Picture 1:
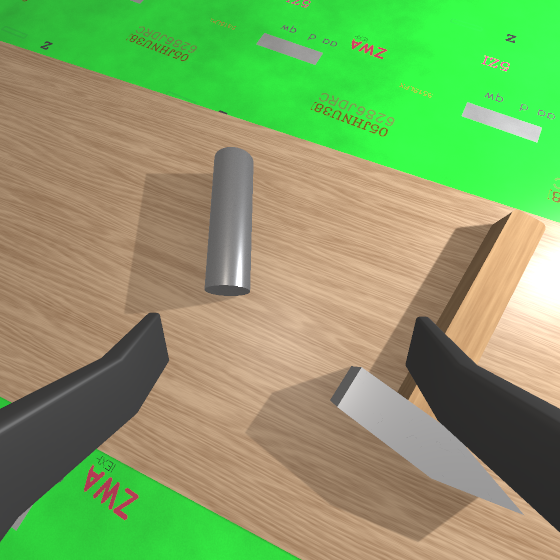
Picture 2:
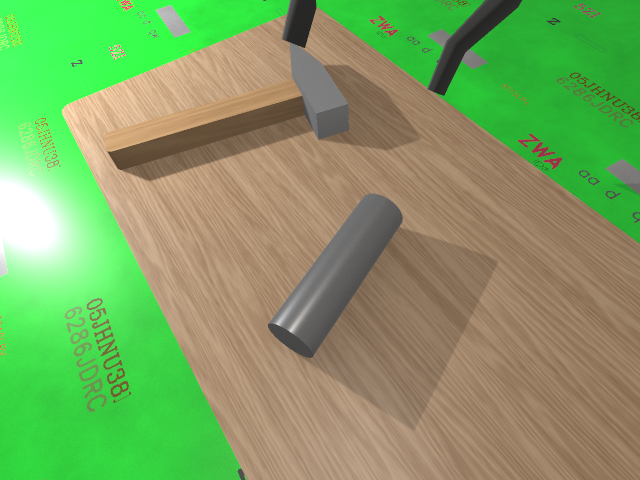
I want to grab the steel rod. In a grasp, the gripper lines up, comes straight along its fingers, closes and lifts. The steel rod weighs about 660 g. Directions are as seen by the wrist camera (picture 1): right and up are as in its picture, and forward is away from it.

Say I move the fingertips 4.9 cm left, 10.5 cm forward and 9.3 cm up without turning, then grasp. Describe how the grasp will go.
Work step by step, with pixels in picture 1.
Open fingertips: (158, 192) and (282, 192)
Their height above the table: 1.7 cm
Way in: clear.
The fingers overlap it by 2.9 cm from their tips.
Width at the pads: 3.2 cm
Once gripped, the pads press on it about 5° from head-on.
Weight: about 660 g
Center of mass: (231, 221)
The pads can hold that.
Answer: It's held firmly, and lifts cleanly.

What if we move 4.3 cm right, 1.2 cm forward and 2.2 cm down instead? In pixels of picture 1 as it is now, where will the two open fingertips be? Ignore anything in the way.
(272, 382) and (495, 386)

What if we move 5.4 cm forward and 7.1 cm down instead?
(203, 438) and (366, 442)
